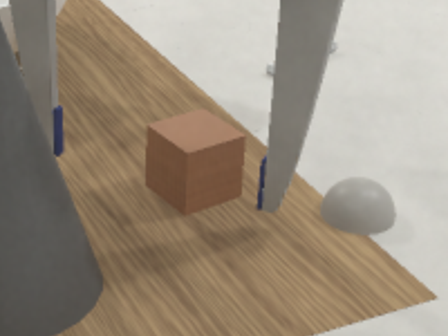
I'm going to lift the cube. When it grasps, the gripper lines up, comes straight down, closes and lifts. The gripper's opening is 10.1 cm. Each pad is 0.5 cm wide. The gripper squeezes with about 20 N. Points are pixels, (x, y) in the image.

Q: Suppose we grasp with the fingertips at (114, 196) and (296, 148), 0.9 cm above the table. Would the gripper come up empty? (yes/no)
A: no
